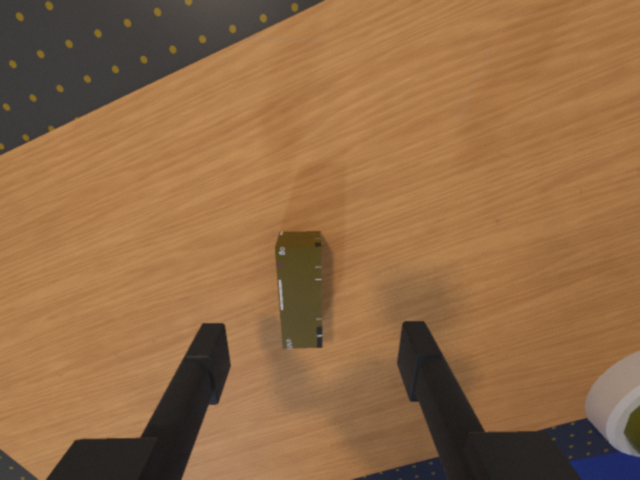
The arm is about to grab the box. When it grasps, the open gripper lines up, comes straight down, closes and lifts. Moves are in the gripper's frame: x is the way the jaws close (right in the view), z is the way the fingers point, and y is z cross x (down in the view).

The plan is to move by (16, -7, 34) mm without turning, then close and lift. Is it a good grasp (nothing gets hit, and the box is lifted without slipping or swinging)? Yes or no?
Yes
